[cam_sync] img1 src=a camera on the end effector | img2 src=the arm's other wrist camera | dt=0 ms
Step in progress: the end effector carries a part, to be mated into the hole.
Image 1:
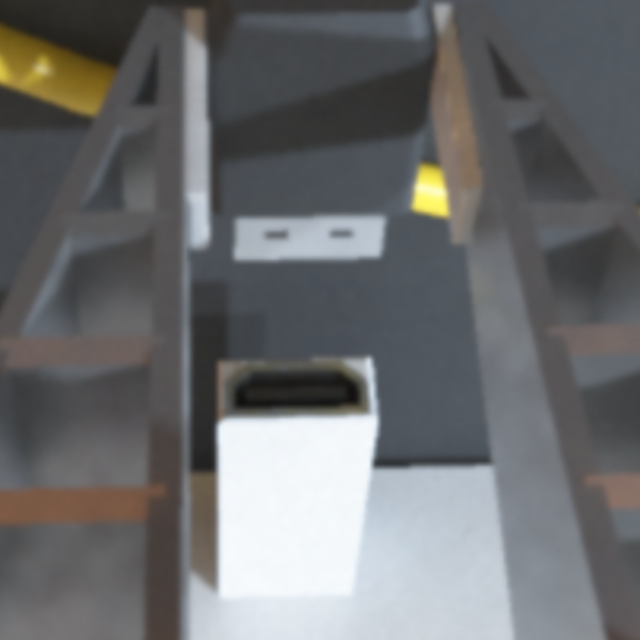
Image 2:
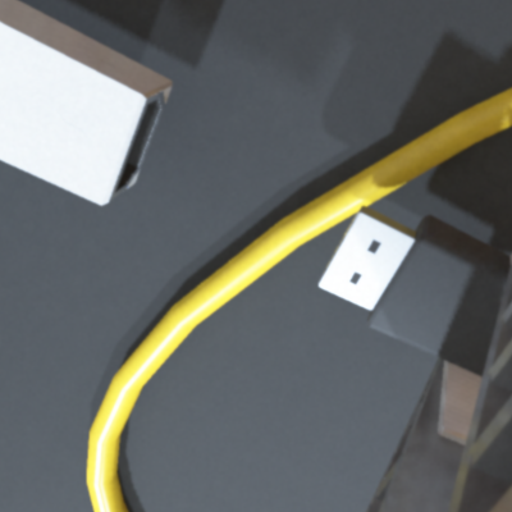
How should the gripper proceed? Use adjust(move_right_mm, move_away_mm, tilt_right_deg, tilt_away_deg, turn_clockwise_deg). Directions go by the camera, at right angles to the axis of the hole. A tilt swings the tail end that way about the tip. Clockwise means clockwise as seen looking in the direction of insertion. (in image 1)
adjust(0.0, 0.1, 0, -1, 0)
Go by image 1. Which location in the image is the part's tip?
(306, 240)
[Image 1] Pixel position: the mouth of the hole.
(296, 389)
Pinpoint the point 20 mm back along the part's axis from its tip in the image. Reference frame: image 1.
(314, 109)
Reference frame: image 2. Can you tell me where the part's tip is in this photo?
(340, 242)
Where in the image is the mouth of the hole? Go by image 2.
(139, 144)
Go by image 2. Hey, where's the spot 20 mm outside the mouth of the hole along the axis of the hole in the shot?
(281, 213)
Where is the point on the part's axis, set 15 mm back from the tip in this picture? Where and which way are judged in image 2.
(430, 285)
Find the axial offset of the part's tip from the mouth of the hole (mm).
29
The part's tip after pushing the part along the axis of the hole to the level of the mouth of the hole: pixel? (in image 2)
(139, 144)
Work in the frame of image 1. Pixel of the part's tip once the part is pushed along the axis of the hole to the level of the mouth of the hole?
(296, 389)
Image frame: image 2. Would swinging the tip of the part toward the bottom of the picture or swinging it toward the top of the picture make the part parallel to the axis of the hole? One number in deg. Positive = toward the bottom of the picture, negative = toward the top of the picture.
0
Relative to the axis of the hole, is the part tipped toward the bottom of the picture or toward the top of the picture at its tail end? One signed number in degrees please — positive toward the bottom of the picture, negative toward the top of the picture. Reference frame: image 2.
0
